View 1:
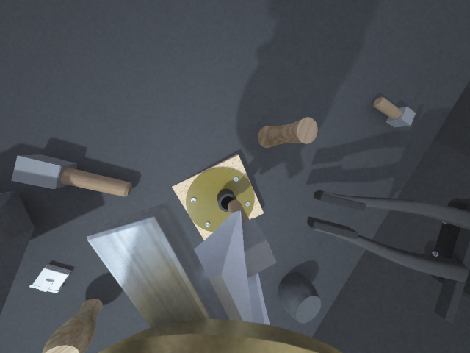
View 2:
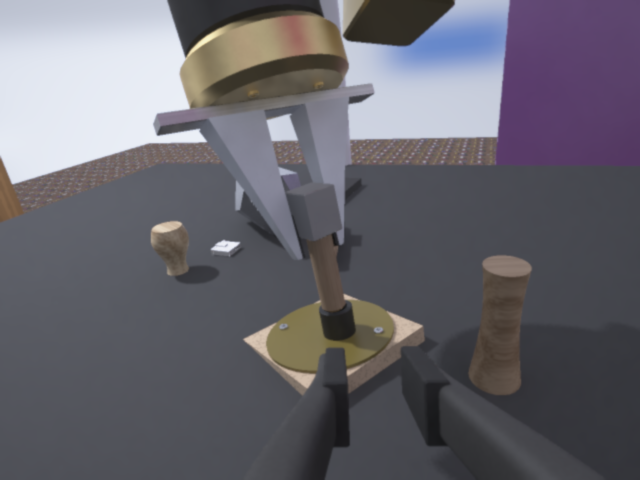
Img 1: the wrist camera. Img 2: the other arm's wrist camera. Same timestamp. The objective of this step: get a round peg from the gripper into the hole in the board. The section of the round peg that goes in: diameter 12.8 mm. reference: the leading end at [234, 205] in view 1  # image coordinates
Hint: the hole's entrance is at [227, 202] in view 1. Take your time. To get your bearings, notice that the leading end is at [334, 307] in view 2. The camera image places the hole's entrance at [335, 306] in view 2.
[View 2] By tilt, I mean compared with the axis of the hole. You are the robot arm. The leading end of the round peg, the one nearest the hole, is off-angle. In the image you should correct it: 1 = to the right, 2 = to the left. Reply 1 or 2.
2
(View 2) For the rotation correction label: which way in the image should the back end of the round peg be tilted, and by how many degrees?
Right, 2°
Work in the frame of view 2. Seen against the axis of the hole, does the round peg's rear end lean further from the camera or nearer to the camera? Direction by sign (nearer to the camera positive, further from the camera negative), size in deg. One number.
1
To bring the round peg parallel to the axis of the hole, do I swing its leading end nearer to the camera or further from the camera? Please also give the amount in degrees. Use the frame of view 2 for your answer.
1° nearer
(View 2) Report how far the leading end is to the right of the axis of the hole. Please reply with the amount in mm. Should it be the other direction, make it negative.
-0.6
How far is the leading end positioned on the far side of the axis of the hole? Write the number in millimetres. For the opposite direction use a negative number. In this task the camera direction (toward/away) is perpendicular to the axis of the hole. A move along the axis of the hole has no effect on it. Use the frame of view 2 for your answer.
-5.9
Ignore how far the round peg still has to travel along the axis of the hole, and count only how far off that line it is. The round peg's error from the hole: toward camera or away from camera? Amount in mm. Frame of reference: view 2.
Toward camera, 5.9 mm.
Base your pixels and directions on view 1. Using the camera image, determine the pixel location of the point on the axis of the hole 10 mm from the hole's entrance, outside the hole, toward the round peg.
[229, 207]
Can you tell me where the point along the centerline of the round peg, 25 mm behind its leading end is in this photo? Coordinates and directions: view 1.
[240, 219]
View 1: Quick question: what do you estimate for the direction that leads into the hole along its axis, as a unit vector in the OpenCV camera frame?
[-0.18, -0.22, 0.96]
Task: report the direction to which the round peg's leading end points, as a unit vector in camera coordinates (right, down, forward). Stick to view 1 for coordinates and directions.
[-0.19, -0.26, 0.95]
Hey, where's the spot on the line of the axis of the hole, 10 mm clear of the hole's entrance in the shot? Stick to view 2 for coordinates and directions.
[332, 290]
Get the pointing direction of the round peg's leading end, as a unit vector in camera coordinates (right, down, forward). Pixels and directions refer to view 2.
[0.20, 0.92, 0.33]
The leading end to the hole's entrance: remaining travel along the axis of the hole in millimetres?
2.3 mm
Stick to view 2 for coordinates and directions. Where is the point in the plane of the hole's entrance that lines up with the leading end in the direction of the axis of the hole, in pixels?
[334, 311]
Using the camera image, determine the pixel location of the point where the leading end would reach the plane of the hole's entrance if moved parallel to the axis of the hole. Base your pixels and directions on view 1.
[233, 204]
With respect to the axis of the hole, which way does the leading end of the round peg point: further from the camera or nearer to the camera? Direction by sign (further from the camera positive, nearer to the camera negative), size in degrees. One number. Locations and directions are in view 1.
-2
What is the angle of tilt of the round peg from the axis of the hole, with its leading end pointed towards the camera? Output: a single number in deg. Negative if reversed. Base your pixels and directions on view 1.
2
